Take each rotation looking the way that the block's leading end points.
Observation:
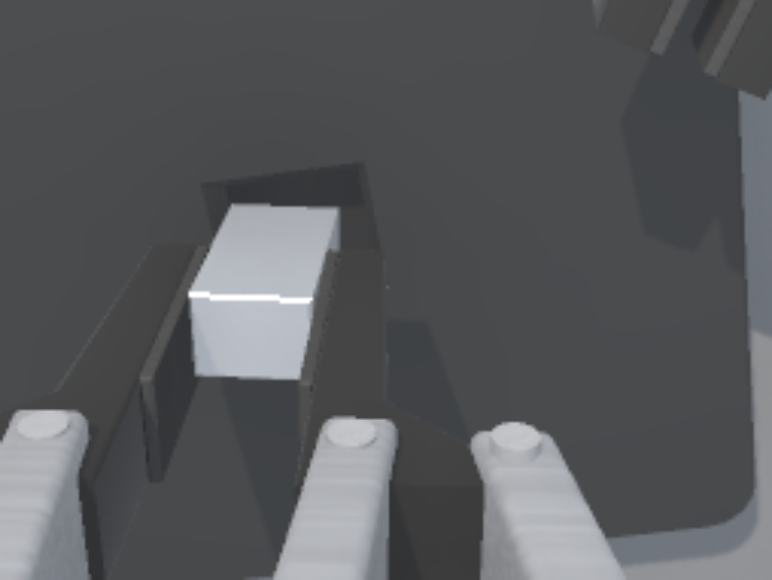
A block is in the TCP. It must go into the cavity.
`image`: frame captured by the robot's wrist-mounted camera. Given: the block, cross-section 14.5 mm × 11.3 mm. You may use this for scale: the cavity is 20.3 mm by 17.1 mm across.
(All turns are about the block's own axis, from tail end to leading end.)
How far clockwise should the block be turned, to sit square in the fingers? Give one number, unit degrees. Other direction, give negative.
0
